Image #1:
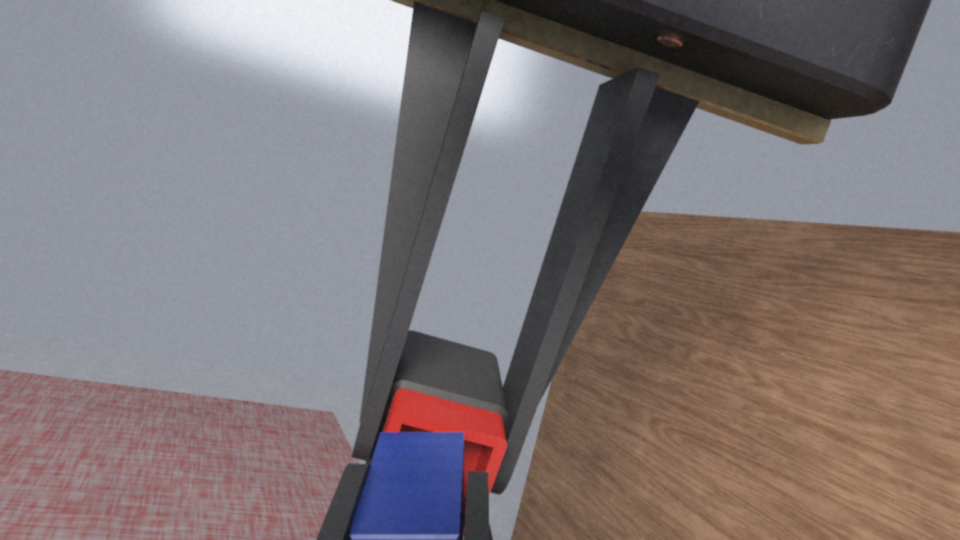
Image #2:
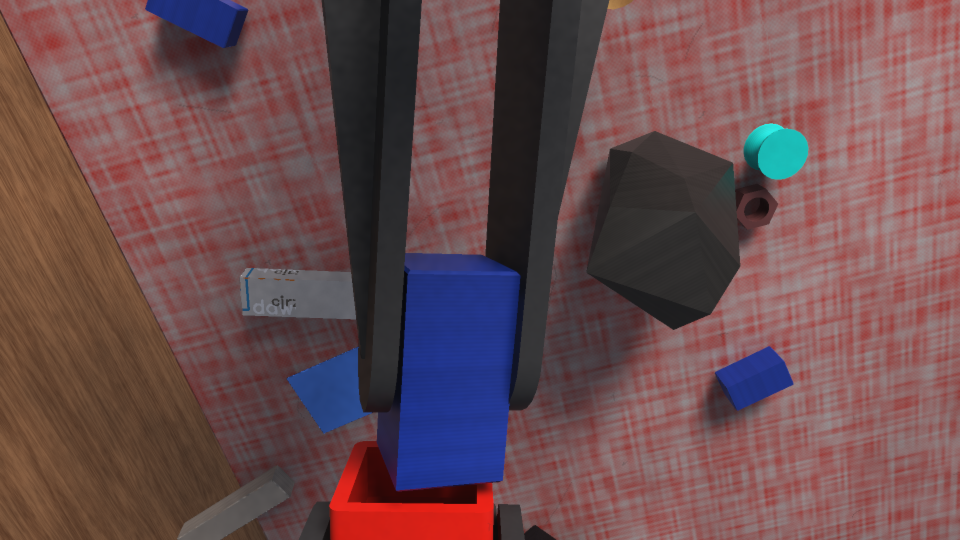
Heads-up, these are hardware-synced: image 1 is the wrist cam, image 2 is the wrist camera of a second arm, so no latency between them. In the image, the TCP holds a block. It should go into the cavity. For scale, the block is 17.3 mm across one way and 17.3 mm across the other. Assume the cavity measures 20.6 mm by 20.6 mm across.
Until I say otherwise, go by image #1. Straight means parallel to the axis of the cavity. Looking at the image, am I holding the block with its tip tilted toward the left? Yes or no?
No
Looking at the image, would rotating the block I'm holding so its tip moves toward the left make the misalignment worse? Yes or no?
No
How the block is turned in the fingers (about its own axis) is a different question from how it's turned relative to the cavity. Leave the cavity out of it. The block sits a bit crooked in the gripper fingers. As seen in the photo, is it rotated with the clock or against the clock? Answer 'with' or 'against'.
against
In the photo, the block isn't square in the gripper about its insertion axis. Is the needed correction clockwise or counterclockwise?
Clockwise
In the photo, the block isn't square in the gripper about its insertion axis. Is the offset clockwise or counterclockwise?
Counterclockwise
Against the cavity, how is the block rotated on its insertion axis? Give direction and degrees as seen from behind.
Anticlockwise 17.7°
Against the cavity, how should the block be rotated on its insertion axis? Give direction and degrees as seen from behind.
Clockwise 17.7°
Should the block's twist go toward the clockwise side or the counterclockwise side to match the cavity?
clockwise
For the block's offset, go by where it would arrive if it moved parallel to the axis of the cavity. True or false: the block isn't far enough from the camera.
True
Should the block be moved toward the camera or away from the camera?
away from the camera
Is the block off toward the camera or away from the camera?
toward the camera
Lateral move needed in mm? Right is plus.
2.5 mm
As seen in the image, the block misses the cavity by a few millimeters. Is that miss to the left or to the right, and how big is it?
To the left, 2.5 mm
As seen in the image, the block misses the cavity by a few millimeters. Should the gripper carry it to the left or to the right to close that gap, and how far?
To the right, 2.5 mm
